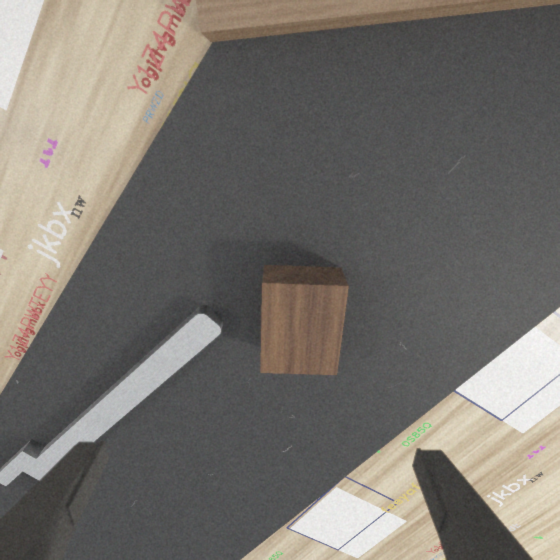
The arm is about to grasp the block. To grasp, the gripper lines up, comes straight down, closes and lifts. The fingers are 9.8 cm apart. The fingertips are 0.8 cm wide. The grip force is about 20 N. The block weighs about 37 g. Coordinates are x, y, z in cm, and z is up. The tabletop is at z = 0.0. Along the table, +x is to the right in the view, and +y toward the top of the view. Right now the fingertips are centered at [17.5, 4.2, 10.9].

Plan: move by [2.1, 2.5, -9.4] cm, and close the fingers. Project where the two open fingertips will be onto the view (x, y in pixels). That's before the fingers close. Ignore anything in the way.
[214, 264] and [401, 270]

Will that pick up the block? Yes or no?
No

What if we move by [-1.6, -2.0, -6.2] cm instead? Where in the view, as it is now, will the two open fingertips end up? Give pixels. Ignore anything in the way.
[136, 373] and [333, 378]

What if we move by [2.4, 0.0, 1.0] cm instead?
[174, 477] and [505, 485]
